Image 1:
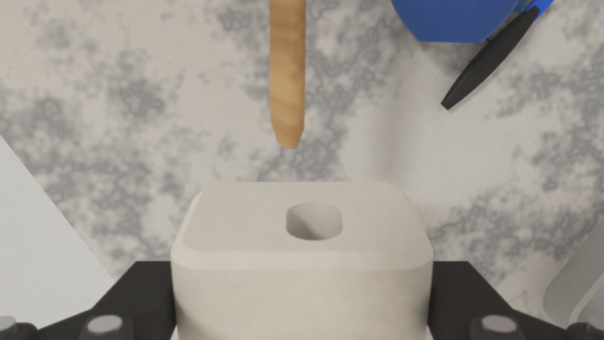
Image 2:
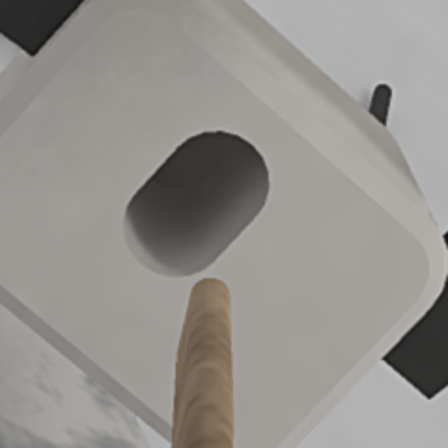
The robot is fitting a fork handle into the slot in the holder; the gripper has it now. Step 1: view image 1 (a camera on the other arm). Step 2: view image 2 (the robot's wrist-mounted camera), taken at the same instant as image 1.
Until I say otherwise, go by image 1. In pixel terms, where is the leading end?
[287, 144]
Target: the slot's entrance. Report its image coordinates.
[313, 220]
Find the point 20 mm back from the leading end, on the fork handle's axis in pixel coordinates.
[287, 33]
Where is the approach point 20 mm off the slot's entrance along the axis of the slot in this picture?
[314, 114]
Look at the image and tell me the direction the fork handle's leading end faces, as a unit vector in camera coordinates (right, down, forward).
[-0.01, 0.94, 0.35]
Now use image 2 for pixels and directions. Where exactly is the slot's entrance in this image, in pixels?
[196, 204]
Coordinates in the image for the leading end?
[203, 313]
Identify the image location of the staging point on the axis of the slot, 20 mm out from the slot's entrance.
[196, 264]
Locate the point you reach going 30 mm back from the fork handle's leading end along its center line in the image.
[201, 436]
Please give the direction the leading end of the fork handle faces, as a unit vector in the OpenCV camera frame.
[-0.03, -0.25, 0.97]
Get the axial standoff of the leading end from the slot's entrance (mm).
13.1 mm
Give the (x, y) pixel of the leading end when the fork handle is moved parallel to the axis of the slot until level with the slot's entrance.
[202, 271]
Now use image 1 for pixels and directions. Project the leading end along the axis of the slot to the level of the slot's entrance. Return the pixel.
[287, 209]
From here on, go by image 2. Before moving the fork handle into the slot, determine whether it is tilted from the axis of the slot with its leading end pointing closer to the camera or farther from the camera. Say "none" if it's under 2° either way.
none
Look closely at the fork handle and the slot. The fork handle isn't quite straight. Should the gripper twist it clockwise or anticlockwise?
clockwise
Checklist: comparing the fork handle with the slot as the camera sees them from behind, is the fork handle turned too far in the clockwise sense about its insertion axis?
No
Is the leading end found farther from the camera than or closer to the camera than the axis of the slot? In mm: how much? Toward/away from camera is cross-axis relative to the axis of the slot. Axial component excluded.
Farther, 6.7 mm
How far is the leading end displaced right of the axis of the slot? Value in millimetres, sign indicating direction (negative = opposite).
+0.6
